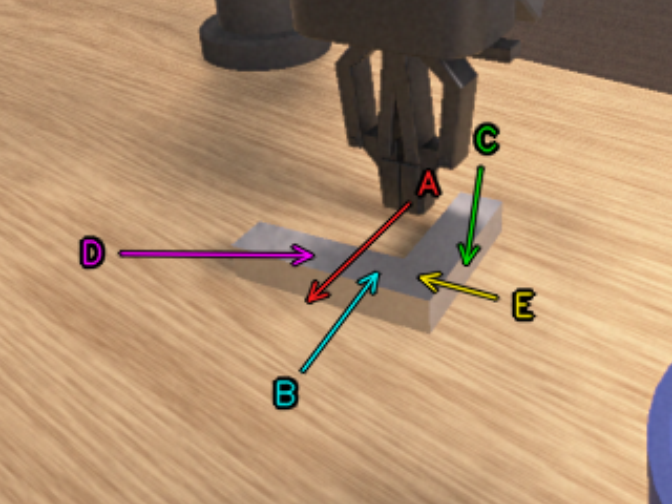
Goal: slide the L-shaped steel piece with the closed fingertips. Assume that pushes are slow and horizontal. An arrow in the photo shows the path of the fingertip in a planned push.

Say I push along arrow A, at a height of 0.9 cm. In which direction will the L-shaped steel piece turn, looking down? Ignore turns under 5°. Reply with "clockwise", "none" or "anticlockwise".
anticlockwise
